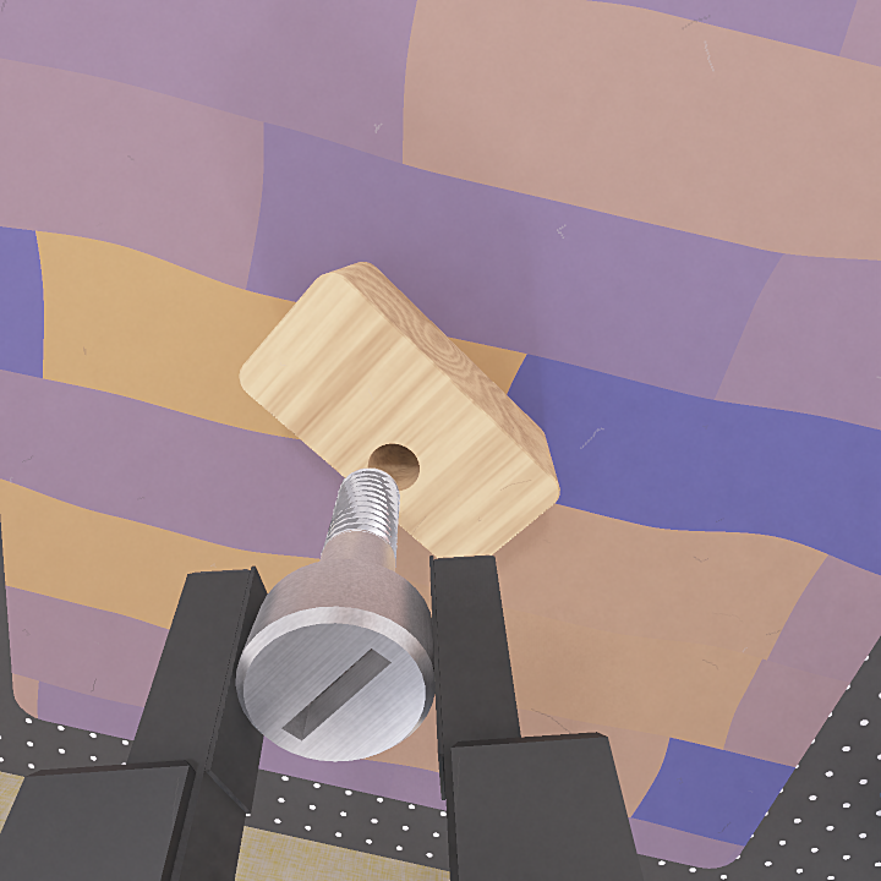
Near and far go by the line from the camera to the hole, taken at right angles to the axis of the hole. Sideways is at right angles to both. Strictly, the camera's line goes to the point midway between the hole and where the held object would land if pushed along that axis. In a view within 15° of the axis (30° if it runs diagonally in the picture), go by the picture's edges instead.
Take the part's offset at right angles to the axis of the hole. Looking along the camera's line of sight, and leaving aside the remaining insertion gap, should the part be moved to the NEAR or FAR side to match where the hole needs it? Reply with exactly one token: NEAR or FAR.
FAR
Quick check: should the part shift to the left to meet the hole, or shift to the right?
It should shift to the right.
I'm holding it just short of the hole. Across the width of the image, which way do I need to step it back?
To the right.
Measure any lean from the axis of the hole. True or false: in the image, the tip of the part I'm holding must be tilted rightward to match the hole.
True
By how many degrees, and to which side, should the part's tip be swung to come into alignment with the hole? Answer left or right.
6.1 degrees, right
